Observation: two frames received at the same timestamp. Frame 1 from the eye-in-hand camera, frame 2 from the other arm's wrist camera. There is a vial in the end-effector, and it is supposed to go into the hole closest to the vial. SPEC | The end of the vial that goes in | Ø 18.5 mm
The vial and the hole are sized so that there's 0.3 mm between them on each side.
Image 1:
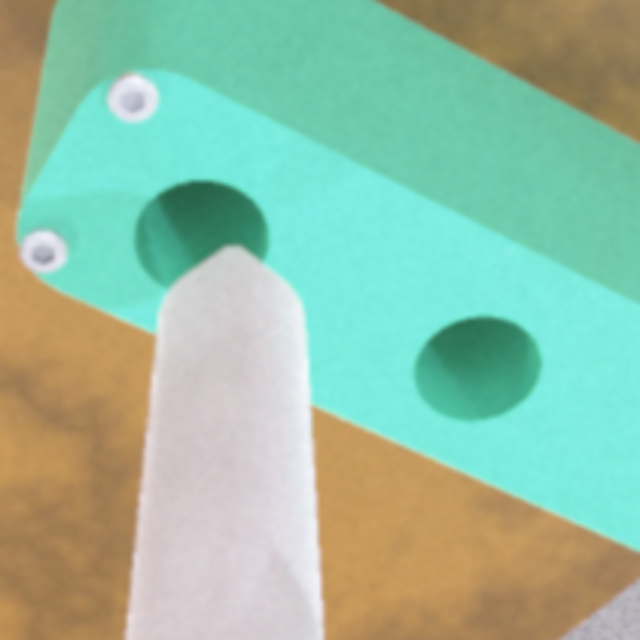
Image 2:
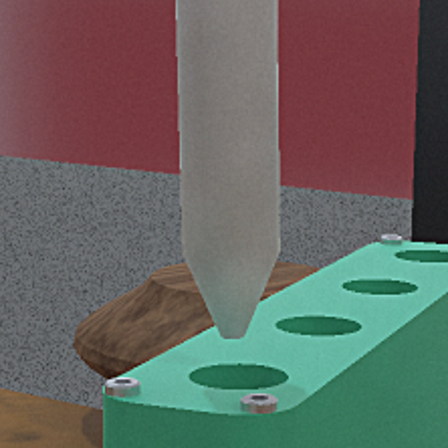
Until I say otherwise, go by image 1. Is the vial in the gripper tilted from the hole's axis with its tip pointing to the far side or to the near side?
far side
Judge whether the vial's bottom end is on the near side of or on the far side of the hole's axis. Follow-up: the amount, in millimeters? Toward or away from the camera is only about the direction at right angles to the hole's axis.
near side, 0.5 mm
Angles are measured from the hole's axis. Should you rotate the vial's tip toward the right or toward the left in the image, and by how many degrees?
Toward the left, 2°
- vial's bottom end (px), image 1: [233, 261]
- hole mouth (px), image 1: [201, 239]
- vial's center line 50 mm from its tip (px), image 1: [228, 488]
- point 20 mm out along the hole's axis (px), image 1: [204, 319]
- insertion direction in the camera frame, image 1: [-0.03, -0.50, 0.86]
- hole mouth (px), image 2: [238, 376]
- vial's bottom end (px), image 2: [232, 335]
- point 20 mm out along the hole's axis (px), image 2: [240, 273]
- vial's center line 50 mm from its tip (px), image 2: [227, 75]
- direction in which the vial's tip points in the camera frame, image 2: [0.00, 0.97, 0.23]
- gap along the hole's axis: 6.9 mm
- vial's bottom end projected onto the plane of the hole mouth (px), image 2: [232, 370]
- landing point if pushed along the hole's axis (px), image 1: [231, 235]
